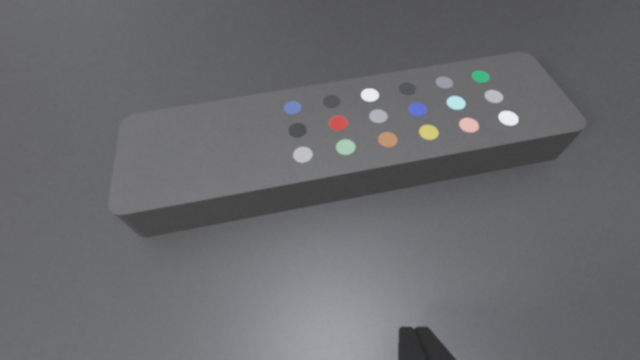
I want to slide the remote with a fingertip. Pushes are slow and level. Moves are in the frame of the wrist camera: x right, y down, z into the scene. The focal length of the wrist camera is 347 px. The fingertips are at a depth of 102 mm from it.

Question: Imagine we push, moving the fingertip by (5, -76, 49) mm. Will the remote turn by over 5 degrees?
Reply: Yes
